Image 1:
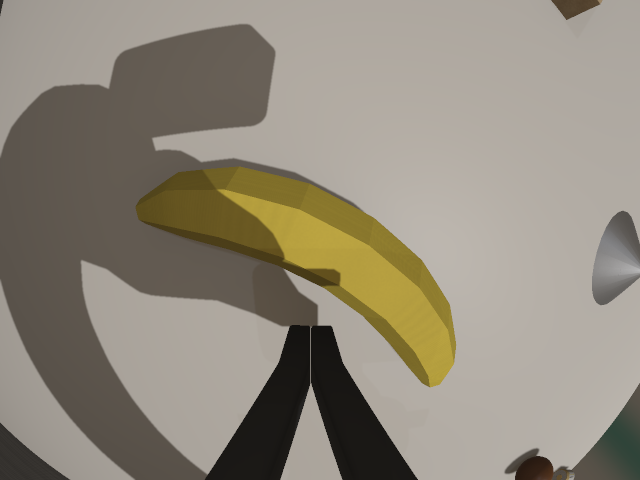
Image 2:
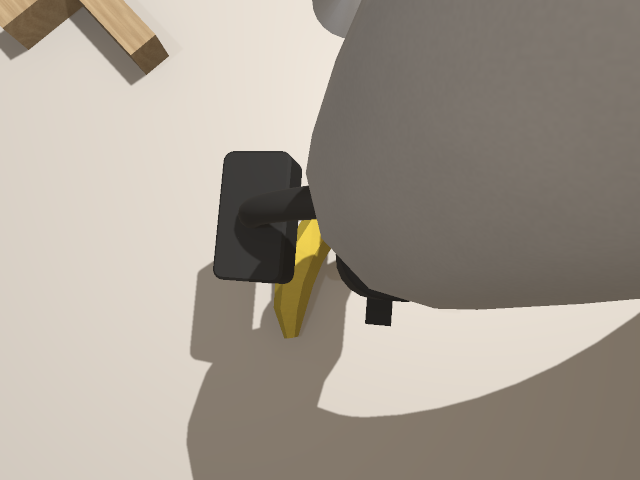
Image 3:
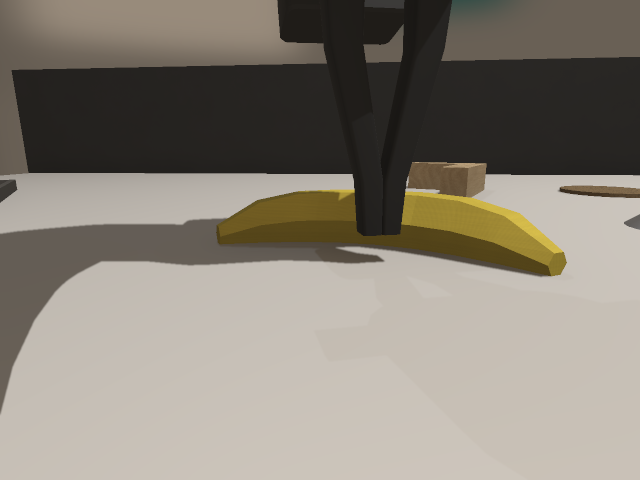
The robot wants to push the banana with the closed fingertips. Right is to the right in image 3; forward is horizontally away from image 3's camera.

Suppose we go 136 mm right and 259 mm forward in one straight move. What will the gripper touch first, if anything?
The banana
